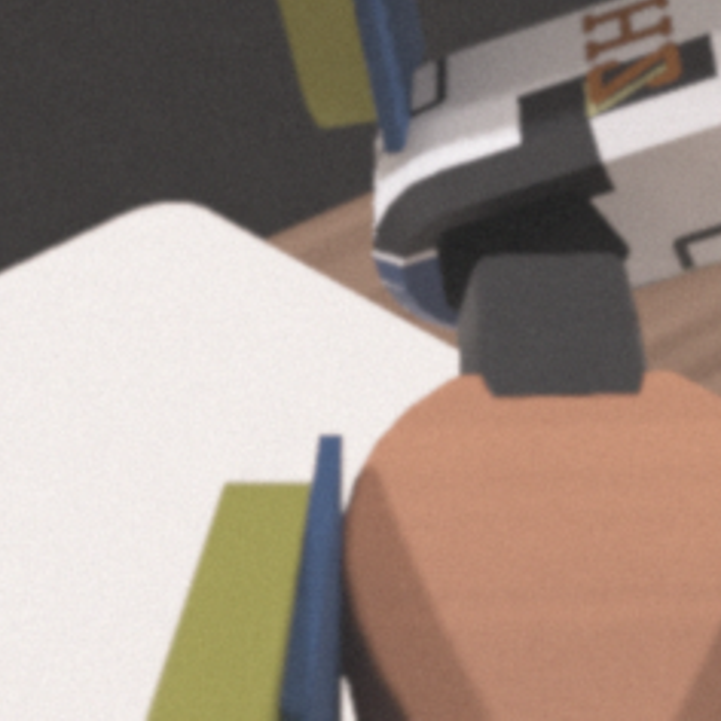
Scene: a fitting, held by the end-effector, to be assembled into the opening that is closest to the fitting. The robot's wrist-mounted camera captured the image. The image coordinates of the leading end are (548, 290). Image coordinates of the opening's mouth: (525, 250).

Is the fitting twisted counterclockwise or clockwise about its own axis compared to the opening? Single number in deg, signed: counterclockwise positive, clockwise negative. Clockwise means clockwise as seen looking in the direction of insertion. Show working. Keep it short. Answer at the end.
Across its leading end, its midline runs from (462, 292) to (634, 288)
Matched to the opening, that would run from (468, 318) to (629, 262)
So it's rolled about 22° clockwise
So: -22
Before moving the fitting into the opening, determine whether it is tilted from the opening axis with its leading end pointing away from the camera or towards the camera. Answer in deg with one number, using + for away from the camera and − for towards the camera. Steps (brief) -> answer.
Leading end at (548, 290)
30 mm back along its center line: (587, 633)
If it were straight, that would be at (571, 640)
The difference has a component of 6.3 px towards the camera
At about 12.27 px/mm, that's 6.3 / 12.27 = 0.5 mm
Its rear end leans asin(0.5 / 30) = 1° that way, so its leading end points away from the camera
So: +1
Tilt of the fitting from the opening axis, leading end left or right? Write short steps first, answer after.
Leading end at (548, 290)
30 mm back along its center line: (587, 633)
If it were straight, that would be at (571, 640)
The difference has a component of 16.5 px right
At about 17.49 px/mm, that's 16.5 / 17.49 = 0.9 mm
Its rear end leans asin(0.9 / 30) = 2° that way, so its leading end points left
So: Left
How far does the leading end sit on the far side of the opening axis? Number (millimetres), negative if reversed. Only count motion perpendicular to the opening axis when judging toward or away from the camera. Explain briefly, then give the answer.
Leading end at (548, 290), opening at (525, 250)
Gap along the axis ≈ 3.7 mm
Pushed straight in, it lands at (546, 256)
Its miss has a component of 7.3 px away from the camera
Scale that way ≈ 11.0 px/mm
Offset = 7.3 / 11.0 = 0.7 mm
So: +0.7
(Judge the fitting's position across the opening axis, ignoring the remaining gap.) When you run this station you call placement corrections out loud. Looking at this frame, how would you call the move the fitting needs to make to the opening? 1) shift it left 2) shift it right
1
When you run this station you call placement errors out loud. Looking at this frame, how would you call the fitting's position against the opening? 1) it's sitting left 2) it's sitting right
2
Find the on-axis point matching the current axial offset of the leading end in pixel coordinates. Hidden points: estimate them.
(526, 284)
